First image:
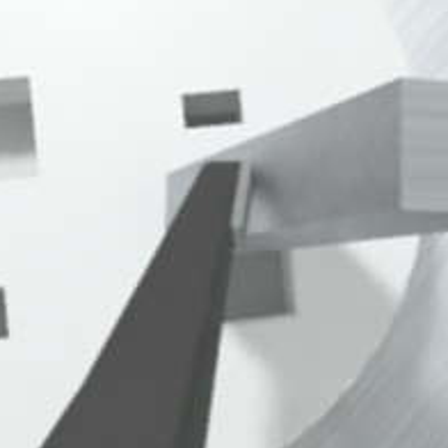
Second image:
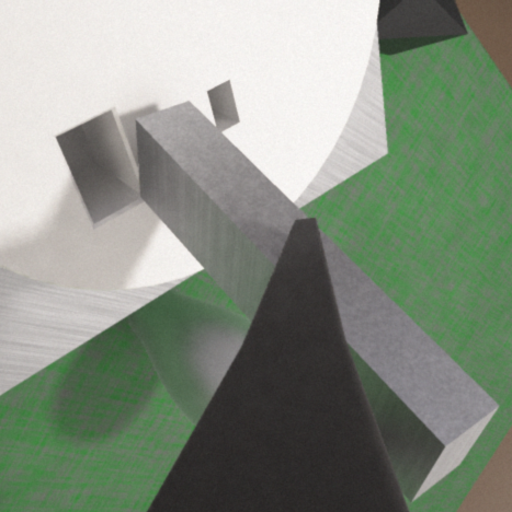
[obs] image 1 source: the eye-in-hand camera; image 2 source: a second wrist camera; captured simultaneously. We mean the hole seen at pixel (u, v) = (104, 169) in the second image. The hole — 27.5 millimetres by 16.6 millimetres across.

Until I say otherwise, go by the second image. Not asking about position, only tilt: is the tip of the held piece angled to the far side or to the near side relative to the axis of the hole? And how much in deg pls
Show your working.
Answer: If it were straight, the held piece would be seen about 36° from end-on
It's seen about 49° from end-on
Its back end leans 49 - 36 = 13° to the far side, so its tip points to the near side
Answer: Near side, 13°
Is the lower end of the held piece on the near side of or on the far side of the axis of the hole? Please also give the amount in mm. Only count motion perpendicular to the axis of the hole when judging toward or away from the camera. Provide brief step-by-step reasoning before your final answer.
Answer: Tip at (164,150), hole at (104,169)
Gap along the axis ≈ 5.5 mm
Pushed straight in, it lands at (153,144)
Its miss has a component of 28.7 px to the far side
Scale that way ≈ 3.2 px/mm
Offset = 28.7 / 3.2 = 9.0 mm
Answer: Far side, 9.0 mm
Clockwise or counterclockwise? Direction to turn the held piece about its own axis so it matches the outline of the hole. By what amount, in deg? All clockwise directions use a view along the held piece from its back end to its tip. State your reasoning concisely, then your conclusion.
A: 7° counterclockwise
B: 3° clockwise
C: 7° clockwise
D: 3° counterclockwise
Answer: Across its tip, its midline runs from (138,160) to (189,141)
Matched to the hole, that would run from (138,162) to (188,138)
So it's rolled about 7° clockwise
Answer: A
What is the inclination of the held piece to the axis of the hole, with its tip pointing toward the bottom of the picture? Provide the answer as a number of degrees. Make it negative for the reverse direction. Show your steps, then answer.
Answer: Tip at (164,150)
50 mm back along its center line: (274,266)
If it were straight, that would be at (276,218)
The difference has a component of 41.9 px toward the bottom of the picture
At about 4.16 px/mm, that's 41.9 / 4.16 = 10.1 mm
Its back end leans asin(10.1 / 50) = 12° that way, so its tip points toward the top of the picture
Answer: -12
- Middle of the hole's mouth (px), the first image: (231,285)
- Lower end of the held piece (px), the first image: (224,212)
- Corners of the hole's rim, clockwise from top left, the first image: (166,255), (287,241), (295,314), (174,329)
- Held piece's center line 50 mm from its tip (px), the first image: (308,193)
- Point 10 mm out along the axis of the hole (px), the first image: (232,284)
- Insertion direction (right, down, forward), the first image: [-0.13, 0.11, 0.99]
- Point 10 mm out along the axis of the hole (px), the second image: (122,182)
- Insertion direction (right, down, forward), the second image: [-0.65, -0.46, 0.60]
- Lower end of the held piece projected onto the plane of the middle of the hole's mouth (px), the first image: (224,214)
